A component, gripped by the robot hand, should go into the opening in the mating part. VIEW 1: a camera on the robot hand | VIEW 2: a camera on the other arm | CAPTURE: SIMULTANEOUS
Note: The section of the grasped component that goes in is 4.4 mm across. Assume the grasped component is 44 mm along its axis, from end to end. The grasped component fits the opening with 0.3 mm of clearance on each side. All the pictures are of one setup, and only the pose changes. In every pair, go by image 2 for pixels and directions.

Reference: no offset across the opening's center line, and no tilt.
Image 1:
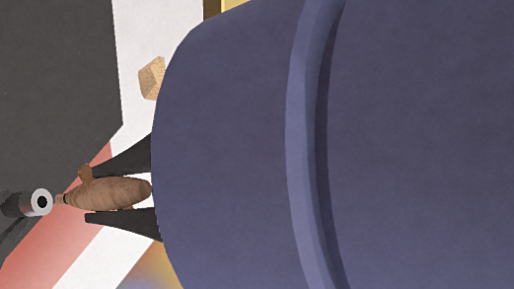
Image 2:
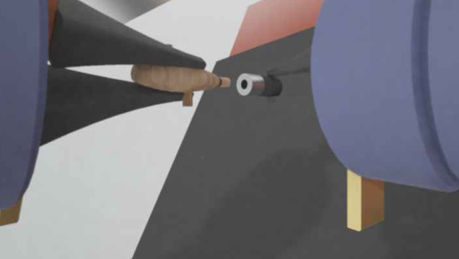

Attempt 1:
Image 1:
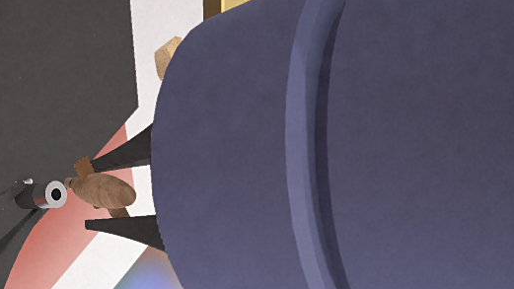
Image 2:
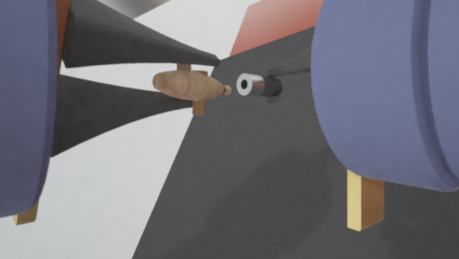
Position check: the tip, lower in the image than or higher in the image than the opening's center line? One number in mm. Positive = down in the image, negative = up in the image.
3.7

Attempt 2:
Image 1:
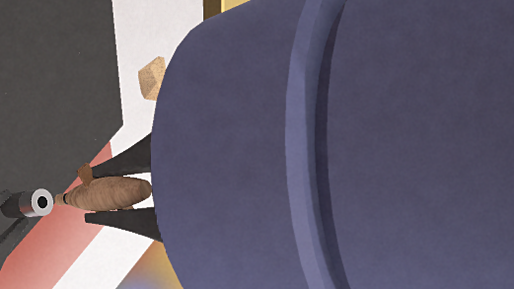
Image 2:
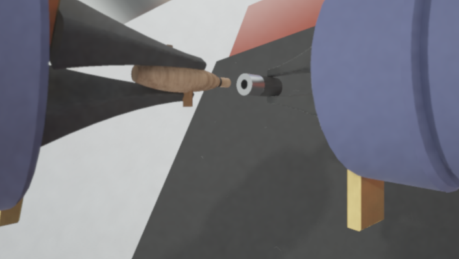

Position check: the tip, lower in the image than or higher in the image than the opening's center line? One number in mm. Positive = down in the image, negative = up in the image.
0.1

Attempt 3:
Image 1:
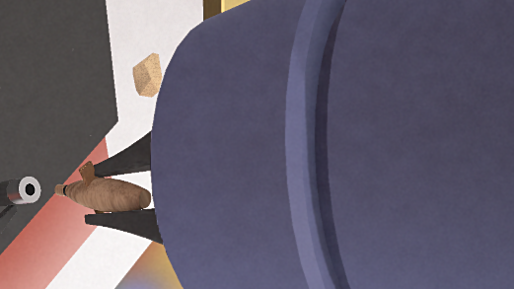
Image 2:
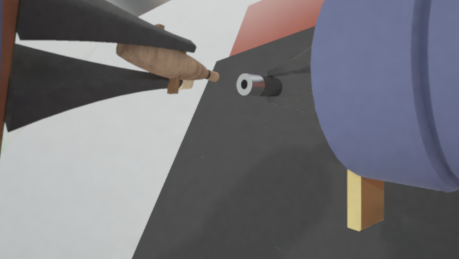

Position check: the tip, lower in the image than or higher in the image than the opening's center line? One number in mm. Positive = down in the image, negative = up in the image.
-1.9
